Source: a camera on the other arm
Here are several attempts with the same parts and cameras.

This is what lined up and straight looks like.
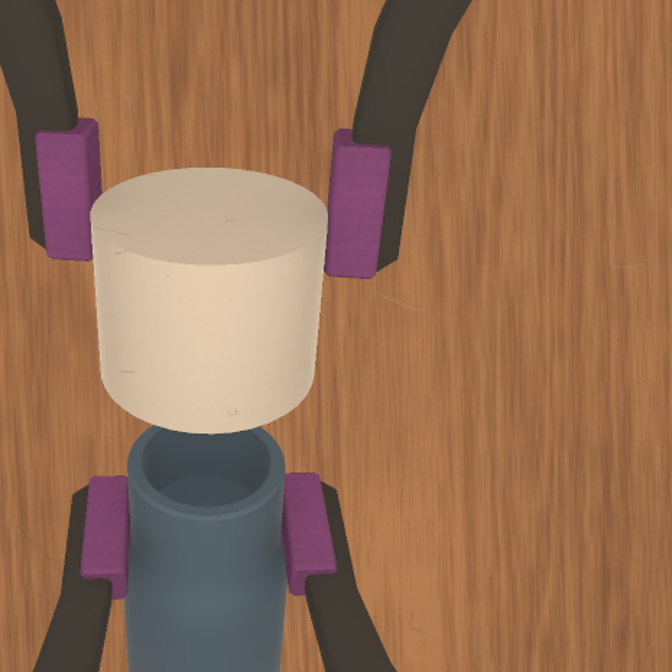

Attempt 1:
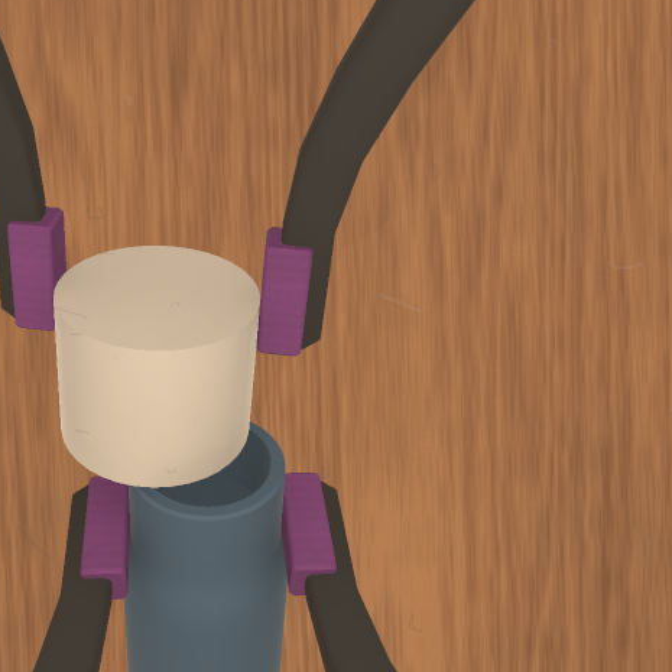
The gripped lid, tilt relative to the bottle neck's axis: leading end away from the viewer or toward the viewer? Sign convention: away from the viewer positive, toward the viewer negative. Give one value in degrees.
0

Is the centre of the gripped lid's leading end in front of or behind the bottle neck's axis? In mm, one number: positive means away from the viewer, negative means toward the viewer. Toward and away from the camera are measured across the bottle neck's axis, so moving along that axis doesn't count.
7.6

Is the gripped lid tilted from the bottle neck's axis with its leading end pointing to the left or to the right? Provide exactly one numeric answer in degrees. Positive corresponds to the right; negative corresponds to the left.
-2
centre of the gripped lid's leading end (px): (155, 421)
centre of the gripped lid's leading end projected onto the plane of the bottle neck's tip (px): (155, 424)

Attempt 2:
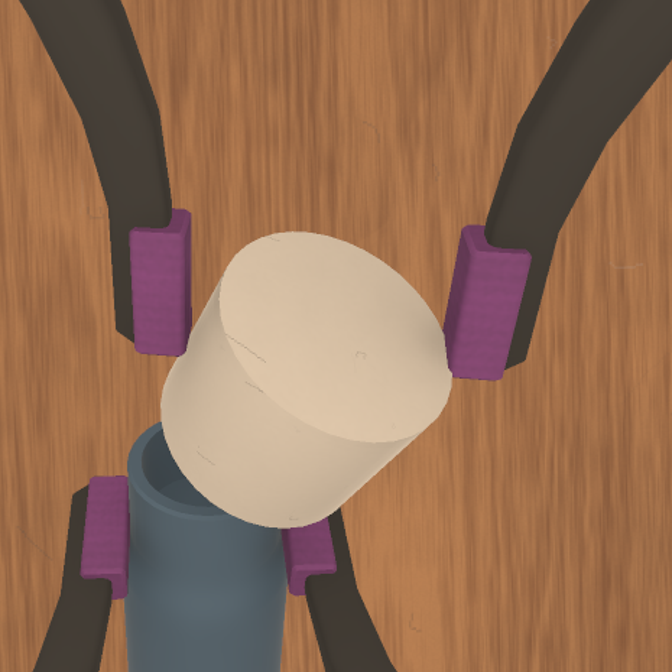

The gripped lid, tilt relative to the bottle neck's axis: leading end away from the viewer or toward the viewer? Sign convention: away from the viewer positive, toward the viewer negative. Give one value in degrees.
20

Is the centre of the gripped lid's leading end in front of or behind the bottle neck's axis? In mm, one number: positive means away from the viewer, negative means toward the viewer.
-3.9

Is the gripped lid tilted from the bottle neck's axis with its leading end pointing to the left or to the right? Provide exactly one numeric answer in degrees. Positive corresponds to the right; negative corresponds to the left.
-19
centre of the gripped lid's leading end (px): (262, 424)
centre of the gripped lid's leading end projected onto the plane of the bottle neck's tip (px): (259, 480)

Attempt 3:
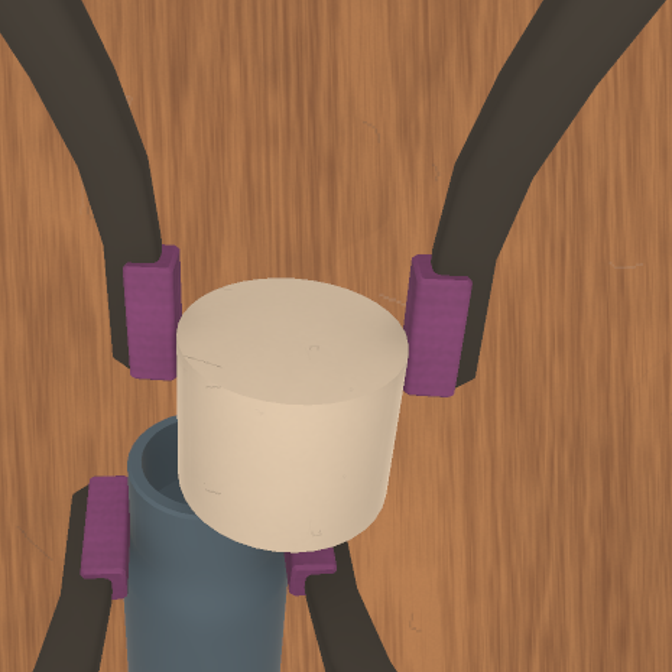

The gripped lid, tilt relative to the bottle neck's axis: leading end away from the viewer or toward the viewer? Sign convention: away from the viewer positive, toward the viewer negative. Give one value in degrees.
0

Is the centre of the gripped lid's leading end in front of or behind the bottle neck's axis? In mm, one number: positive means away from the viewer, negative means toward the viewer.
-3.7

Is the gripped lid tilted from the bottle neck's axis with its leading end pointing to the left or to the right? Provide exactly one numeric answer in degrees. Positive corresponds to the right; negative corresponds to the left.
0
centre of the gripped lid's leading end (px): (281, 472)
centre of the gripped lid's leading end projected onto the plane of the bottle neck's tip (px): (280, 482)

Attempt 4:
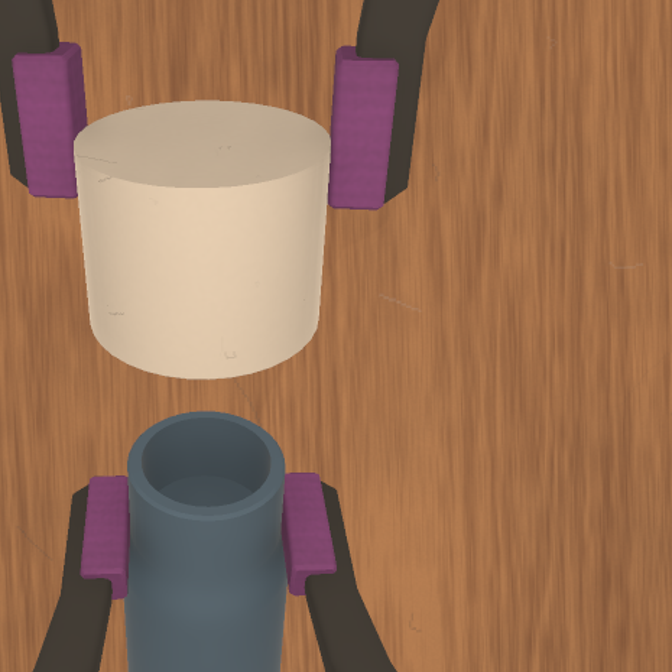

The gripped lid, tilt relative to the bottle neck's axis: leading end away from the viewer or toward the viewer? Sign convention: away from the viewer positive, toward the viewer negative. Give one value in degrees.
1

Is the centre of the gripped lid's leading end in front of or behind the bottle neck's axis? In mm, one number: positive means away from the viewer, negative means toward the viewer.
-2.5

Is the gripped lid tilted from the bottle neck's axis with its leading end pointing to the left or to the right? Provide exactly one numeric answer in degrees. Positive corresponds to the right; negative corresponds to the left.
1
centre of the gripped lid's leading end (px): (204, 312)
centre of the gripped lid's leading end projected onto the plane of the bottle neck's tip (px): (202, 471)

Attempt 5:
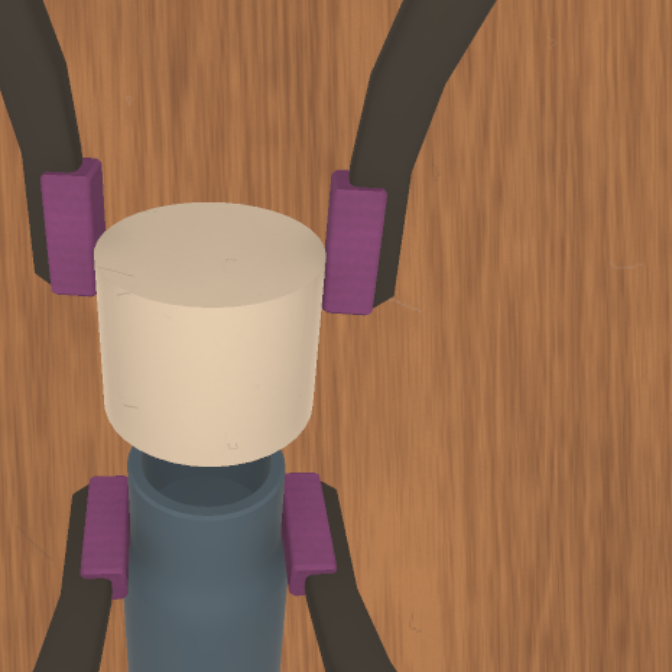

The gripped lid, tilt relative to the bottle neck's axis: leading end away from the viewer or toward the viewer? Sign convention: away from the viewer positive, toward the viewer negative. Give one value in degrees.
0

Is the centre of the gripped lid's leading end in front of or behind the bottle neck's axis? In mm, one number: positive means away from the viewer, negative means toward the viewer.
0.0

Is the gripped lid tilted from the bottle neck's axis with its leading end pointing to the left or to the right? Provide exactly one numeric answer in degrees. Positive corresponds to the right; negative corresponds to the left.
0
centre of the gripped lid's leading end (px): (208, 396)
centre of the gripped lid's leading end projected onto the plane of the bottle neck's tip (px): (207, 458)

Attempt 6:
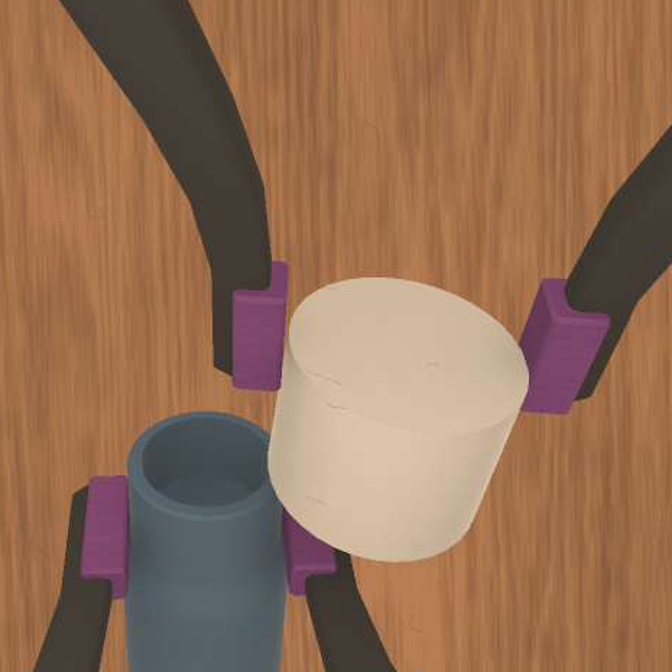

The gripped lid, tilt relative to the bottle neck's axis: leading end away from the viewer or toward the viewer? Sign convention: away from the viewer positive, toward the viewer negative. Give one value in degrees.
6

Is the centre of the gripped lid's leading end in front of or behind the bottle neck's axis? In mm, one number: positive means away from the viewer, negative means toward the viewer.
-1.3

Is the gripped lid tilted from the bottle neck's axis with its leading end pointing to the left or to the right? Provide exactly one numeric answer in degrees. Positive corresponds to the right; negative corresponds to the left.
-4
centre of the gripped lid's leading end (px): (370, 472)
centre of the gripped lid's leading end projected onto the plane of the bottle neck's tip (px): (368, 483)

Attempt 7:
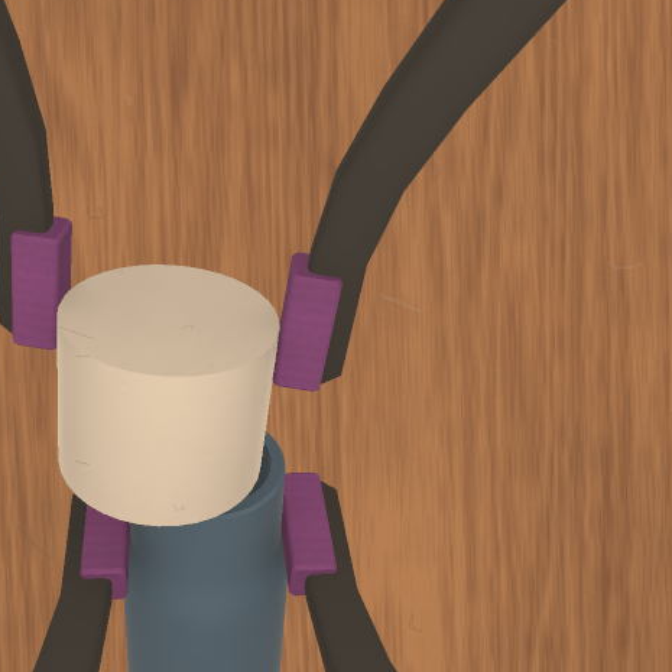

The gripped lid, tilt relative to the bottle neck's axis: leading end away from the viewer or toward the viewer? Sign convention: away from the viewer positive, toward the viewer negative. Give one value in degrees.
-2

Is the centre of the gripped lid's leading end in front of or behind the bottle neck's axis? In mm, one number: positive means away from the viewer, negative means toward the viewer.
-1.2

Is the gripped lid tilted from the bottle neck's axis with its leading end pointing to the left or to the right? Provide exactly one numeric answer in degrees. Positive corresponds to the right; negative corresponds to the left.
-4
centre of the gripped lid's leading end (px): (160, 453)
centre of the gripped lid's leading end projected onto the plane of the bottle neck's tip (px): (160, 465)
